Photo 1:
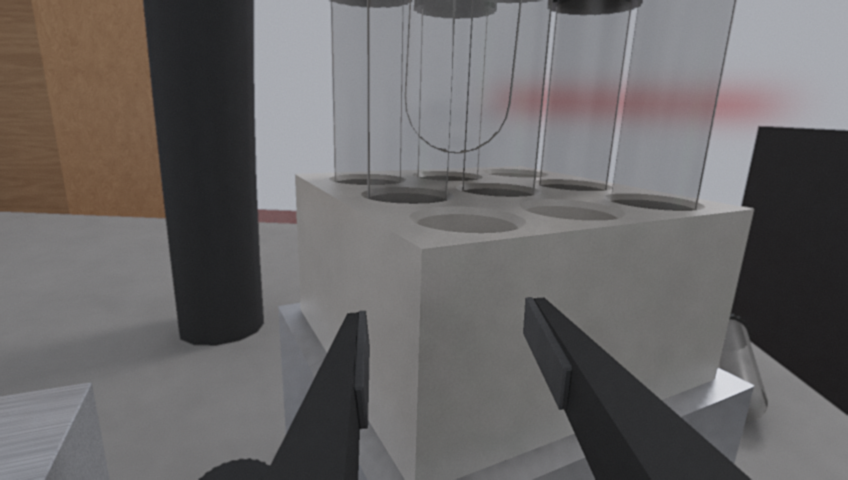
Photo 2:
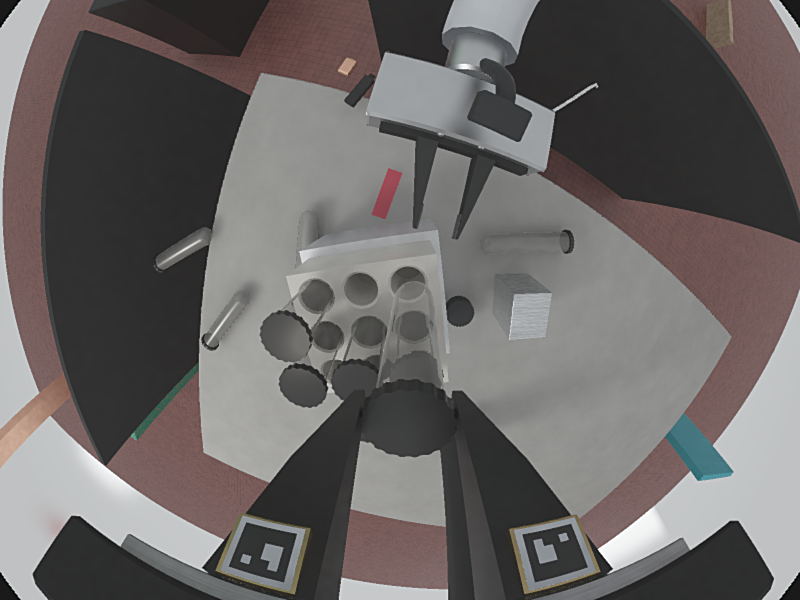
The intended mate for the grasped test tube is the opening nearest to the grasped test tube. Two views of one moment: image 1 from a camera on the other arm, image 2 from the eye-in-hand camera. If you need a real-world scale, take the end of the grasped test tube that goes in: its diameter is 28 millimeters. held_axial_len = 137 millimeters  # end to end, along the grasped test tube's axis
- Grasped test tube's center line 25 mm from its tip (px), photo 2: x=413, y=306
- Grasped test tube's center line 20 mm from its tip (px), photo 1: x=459, y=74
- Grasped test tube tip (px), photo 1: x=453, y=152
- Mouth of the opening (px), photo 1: x=467, y=218
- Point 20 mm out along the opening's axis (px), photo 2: x=408, y=292
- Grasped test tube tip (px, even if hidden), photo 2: x=414, y=294
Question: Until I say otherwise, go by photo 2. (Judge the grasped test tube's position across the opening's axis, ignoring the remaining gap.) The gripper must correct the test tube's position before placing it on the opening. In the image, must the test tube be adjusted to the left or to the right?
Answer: To the left
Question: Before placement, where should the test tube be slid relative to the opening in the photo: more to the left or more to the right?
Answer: It should be slid more to the left.
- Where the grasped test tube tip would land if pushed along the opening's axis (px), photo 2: x=413, y=286
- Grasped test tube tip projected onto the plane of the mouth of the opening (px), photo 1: x=450, y=217
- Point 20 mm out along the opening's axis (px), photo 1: x=471, y=146
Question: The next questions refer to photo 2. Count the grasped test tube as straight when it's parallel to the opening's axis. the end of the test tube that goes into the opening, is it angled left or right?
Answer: right
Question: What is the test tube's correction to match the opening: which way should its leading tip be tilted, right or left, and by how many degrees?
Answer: Left, 2.1 degrees
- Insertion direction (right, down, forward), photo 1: [-0.03, 0.96, 0.27]
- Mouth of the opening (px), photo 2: x=407, y=284
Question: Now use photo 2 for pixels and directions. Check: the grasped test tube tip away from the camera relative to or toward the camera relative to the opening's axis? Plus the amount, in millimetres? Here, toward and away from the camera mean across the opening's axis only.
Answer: 2 mm away
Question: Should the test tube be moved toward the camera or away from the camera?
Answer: toward the camera
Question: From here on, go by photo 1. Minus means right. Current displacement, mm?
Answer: 5 mm
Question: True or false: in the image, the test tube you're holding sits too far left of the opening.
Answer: True
